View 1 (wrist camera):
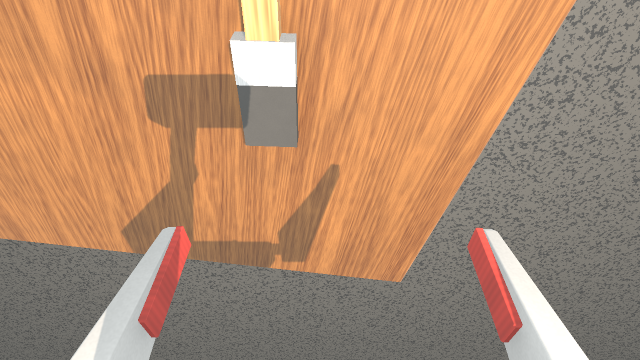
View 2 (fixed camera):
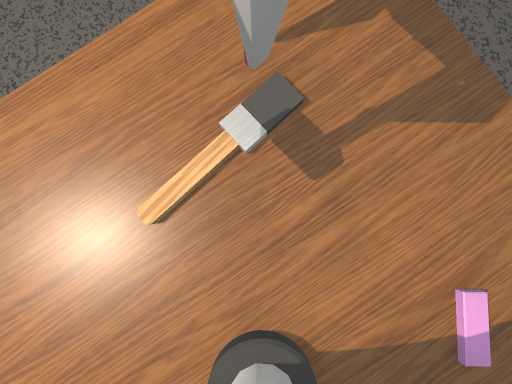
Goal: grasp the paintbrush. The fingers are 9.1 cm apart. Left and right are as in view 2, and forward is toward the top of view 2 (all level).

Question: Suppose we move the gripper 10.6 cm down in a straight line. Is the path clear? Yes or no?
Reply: Yes
